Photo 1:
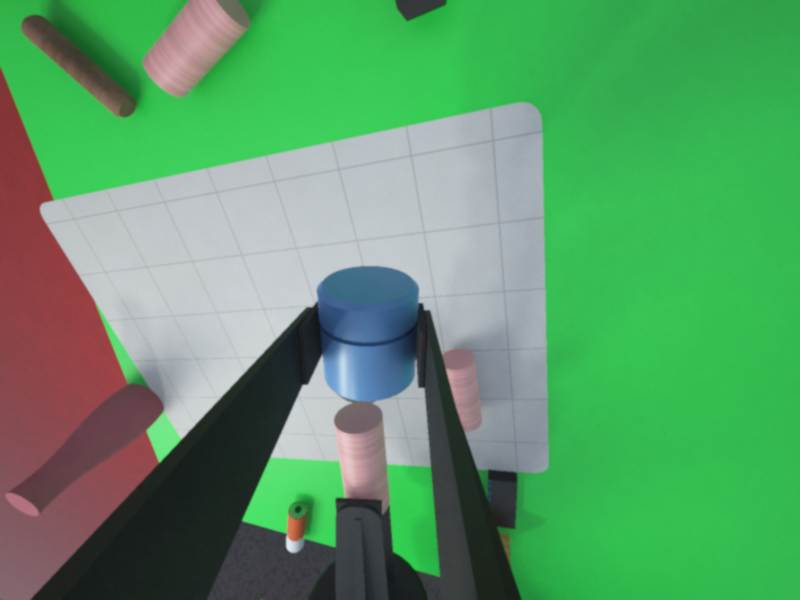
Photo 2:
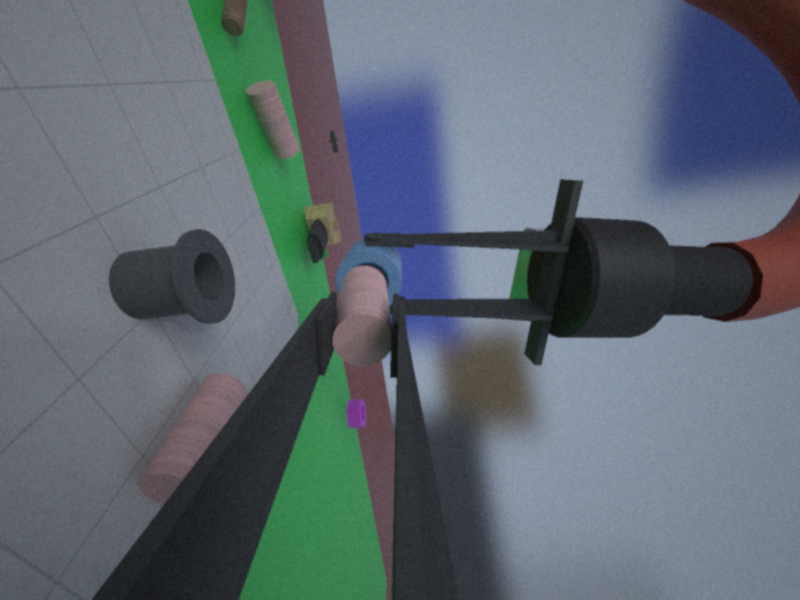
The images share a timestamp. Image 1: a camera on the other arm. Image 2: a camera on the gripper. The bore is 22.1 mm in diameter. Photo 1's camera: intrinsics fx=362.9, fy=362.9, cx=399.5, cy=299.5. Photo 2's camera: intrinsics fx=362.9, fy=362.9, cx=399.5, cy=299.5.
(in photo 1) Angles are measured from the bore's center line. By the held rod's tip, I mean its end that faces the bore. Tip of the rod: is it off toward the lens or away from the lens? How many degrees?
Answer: Away from the lens, 6°
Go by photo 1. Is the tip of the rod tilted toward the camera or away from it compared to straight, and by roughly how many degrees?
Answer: Away from the camera, 6°
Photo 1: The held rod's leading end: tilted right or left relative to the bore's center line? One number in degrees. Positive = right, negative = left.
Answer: -4
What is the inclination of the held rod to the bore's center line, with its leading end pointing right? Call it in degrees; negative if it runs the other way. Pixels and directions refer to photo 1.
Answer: -4
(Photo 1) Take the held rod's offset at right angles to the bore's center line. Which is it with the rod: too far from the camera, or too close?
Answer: Too far from the camera, 0.8 mm.
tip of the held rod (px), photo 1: [358, 416]
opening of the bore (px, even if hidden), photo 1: [370, 370]
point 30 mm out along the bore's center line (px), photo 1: [371, 424]
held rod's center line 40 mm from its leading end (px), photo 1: [366, 483]
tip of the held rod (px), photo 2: [364, 286]
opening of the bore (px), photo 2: [368, 282]
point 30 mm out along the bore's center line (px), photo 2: [363, 300]
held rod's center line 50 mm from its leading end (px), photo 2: [363, 339]
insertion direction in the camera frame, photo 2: [0.00, -0.34, 0.94]
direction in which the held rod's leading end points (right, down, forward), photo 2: [-0.08, -0.41, 0.91]
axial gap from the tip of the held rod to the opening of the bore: 26.0 mm
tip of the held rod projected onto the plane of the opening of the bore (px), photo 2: [368, 272]
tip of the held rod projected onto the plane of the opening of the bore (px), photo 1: [356, 370]
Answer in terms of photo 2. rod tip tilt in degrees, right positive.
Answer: -6
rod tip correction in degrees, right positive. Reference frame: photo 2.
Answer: 6
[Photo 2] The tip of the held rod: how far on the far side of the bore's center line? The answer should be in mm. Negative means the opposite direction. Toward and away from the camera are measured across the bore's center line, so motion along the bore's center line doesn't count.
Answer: -5.5
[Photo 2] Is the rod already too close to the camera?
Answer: Yes
